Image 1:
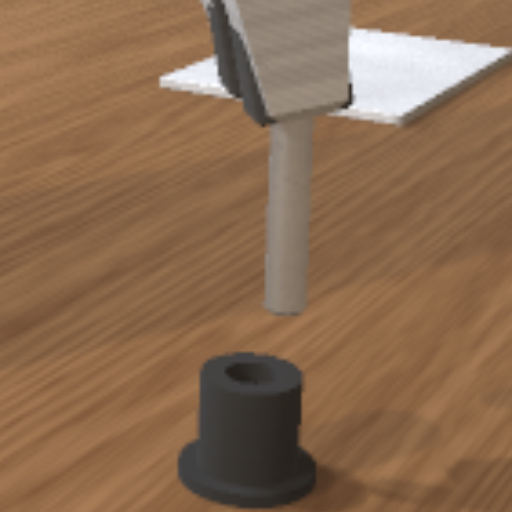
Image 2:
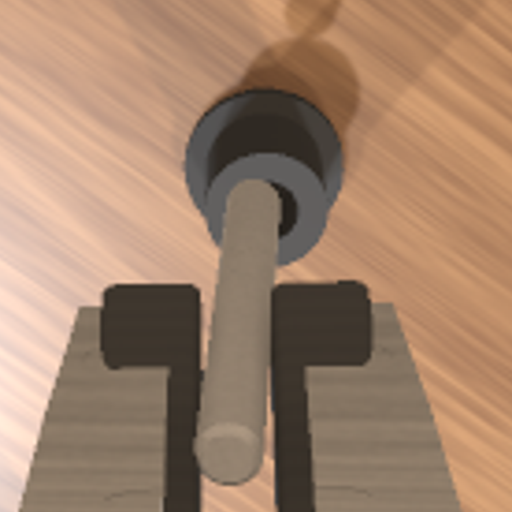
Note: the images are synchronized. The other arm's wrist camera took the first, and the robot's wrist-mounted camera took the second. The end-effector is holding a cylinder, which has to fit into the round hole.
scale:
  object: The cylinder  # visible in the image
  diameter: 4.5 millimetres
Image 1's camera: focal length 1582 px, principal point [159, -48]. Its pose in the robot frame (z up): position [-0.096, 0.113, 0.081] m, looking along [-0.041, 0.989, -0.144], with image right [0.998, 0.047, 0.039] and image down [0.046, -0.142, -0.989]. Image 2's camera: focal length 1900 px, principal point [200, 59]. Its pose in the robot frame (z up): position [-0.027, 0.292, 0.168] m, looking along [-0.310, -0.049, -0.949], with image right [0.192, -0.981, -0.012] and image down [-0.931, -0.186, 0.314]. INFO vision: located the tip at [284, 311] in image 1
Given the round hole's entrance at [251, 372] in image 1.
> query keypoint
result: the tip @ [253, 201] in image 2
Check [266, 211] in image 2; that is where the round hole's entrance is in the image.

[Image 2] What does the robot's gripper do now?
Tilt the cylinder's tail end 3 degrees right, pivoting on its tip. Move the cylinder 1.1 mm right and 3.7 mm away from the camera. Then push it straight in.
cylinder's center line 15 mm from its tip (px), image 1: [290, 175]
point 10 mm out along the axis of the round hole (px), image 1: [256, 284]
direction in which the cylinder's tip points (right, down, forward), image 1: [-0.03, 1.00, 0.09]
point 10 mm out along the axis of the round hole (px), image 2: [268, 258]
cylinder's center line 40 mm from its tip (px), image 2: [230, 438]
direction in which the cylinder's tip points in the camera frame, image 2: [0.06, -0.31, 0.95]
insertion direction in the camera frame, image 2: [0.01, -0.31, 0.95]
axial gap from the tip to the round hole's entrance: 6.4 mm
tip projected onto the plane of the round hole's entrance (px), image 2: [252, 173]
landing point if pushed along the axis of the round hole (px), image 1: [281, 367]
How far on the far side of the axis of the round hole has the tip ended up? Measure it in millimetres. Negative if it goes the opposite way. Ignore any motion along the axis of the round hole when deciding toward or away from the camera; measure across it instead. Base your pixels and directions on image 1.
2.1
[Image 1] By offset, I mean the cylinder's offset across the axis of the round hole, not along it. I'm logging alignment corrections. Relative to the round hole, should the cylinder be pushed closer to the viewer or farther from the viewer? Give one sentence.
It should be pushed closer to the viewer.
